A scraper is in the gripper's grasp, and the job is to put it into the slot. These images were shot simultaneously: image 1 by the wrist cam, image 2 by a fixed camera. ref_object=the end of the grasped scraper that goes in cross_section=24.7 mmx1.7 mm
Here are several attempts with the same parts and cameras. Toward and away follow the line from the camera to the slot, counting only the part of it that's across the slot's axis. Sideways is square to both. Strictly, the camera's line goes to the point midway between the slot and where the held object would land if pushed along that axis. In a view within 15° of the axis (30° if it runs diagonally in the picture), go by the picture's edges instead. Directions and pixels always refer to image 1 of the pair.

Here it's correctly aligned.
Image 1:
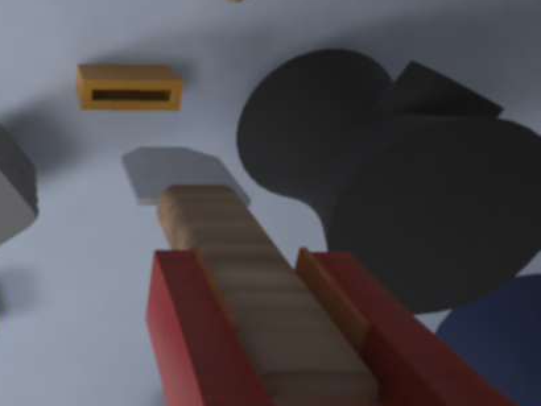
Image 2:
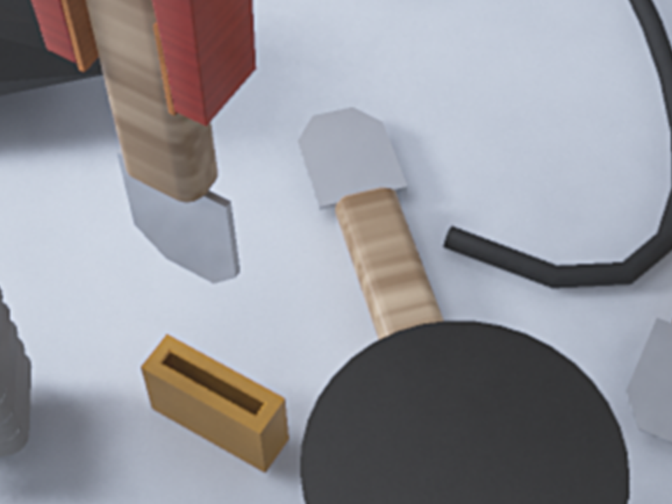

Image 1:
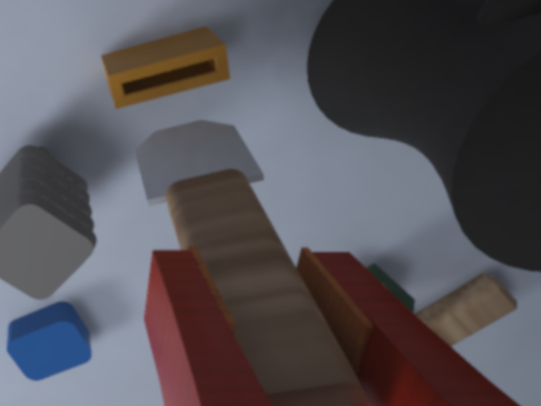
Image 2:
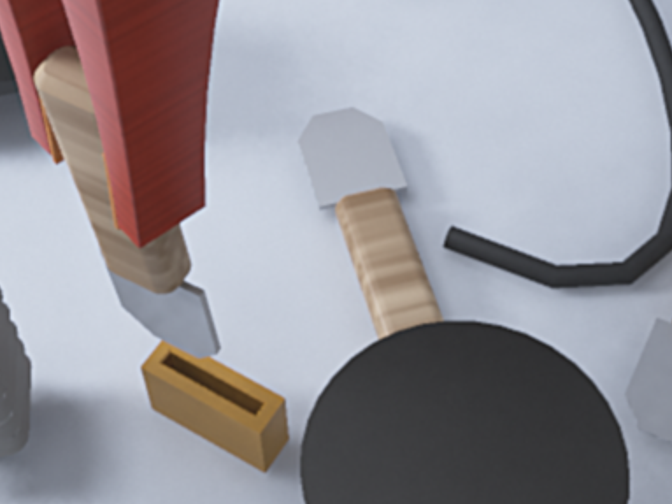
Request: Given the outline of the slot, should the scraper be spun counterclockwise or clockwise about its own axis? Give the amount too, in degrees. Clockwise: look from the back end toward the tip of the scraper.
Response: clockwise, 1°
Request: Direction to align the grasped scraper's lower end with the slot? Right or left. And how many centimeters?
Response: right, 0.45 cm
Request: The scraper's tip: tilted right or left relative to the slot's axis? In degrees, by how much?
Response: right, 3°
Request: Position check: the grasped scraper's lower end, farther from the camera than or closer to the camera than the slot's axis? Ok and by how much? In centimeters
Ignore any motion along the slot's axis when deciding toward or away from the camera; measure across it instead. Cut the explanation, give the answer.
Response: farther, 0.42 cm
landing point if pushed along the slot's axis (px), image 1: (161, 97)

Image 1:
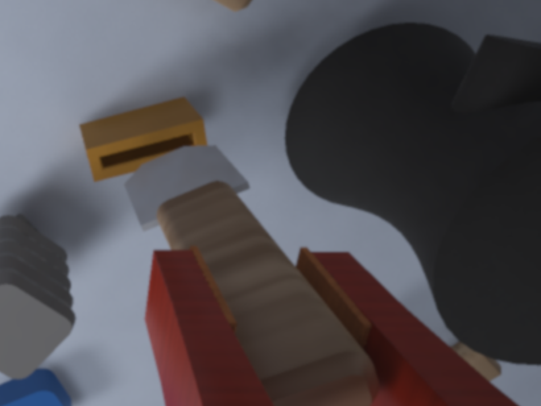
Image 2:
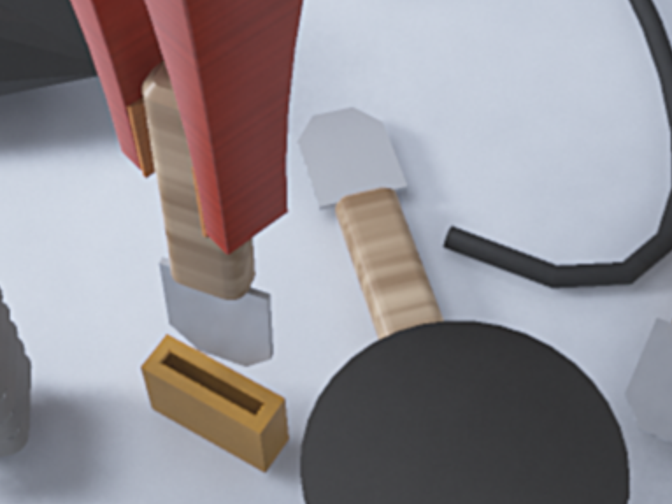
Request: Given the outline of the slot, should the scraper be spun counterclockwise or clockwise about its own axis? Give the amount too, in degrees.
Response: clockwise, 10°
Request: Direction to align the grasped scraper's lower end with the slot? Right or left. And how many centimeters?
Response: left, 0.31 cm
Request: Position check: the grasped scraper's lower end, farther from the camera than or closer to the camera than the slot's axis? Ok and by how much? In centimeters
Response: closer, 0.15 cm
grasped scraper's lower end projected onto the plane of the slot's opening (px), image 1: (155, 142)
